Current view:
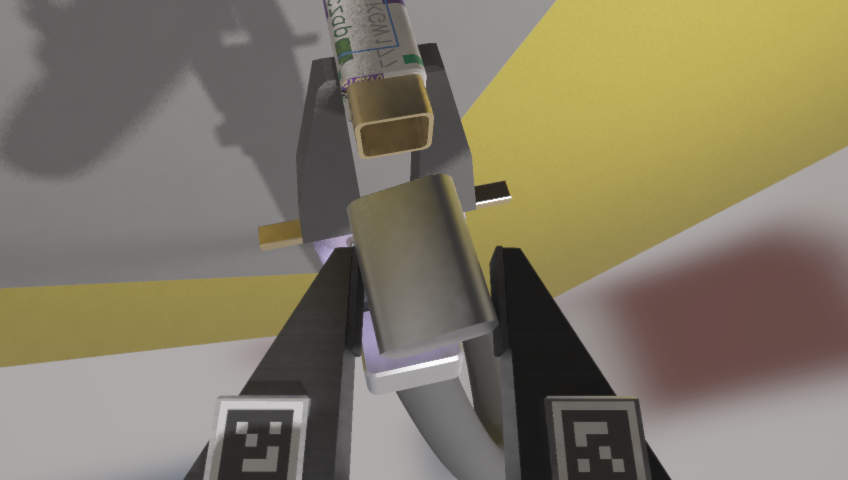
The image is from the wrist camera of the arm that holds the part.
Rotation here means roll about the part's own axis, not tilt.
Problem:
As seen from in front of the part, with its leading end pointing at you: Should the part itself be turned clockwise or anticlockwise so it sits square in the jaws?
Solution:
Anticlockwise

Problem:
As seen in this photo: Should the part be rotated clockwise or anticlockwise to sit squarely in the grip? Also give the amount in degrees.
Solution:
Clockwise, 9°

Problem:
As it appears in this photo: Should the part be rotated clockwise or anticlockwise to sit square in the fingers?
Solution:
Clockwise

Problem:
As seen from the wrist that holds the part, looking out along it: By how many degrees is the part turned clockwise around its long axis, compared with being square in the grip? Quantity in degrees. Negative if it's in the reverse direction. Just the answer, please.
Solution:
-9
